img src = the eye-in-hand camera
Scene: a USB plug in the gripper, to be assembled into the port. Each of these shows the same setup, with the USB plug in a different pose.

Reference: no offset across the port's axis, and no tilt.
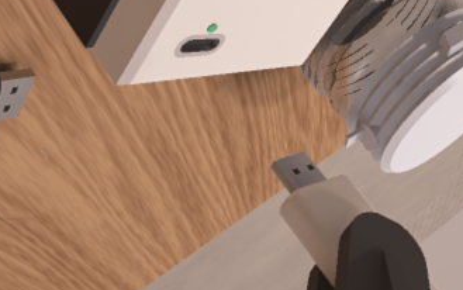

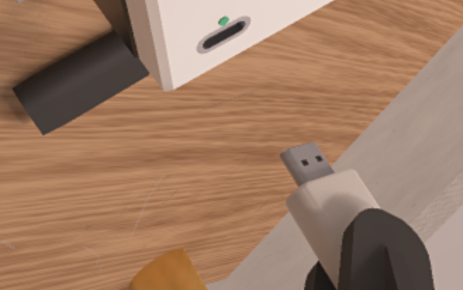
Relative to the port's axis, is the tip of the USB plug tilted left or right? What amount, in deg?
6 deg right
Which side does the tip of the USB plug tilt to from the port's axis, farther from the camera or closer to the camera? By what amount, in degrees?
4 deg closer
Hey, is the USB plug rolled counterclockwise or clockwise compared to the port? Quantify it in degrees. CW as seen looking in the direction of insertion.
36 deg clockwise
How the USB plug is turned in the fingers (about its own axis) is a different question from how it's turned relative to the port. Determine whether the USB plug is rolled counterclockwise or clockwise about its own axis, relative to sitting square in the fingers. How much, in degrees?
0 deg
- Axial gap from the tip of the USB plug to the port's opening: 26 mm

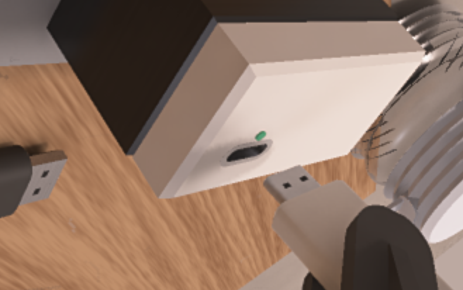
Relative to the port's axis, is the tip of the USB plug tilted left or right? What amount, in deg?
6 deg left
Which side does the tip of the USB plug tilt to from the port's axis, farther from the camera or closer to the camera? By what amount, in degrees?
10 deg farther
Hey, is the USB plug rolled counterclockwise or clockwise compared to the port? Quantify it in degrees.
13 deg counterclockwise
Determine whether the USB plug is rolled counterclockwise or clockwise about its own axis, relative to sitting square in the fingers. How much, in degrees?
13 deg counterclockwise
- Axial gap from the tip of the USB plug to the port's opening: 6 mm

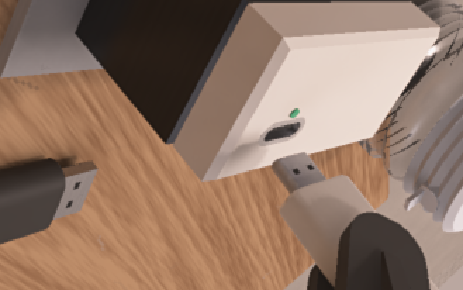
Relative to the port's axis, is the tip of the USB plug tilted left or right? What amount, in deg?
4 deg right
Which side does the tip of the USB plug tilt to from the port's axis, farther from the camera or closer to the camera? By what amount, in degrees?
3 deg closer
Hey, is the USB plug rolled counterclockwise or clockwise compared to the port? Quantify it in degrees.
0 deg
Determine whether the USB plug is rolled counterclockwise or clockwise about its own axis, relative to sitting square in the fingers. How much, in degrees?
0 deg
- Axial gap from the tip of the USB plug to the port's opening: 6 mm

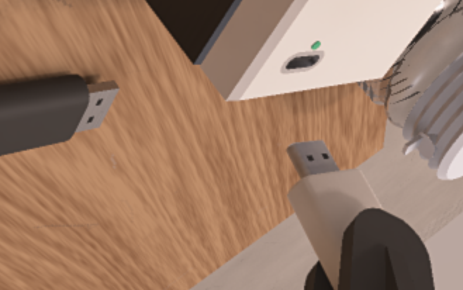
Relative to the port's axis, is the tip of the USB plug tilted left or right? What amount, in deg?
9 deg right
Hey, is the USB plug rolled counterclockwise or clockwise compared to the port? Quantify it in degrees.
0 deg
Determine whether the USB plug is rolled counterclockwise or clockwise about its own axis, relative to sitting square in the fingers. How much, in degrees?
0 deg
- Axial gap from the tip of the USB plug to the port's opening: 16 mm

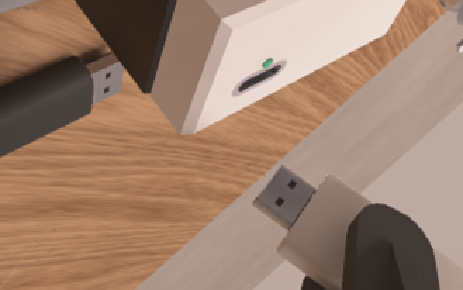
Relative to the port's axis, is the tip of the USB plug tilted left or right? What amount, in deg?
15 deg left
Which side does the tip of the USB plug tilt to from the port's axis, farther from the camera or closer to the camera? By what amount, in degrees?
12 deg closer
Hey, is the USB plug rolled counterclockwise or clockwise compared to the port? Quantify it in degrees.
3 deg counterclockwise
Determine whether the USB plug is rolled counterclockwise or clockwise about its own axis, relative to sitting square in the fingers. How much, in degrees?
25 deg counterclockwise
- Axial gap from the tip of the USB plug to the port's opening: 14 mm

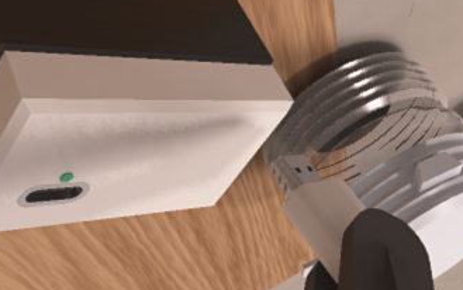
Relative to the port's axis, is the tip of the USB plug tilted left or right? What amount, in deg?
8 deg left
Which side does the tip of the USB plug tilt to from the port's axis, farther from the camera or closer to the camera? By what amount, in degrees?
4 deg closer
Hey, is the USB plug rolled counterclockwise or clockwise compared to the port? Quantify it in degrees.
11 deg clockwise
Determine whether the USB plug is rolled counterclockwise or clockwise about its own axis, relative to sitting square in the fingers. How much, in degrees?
11 deg clockwise
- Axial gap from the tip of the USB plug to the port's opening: 11 mm
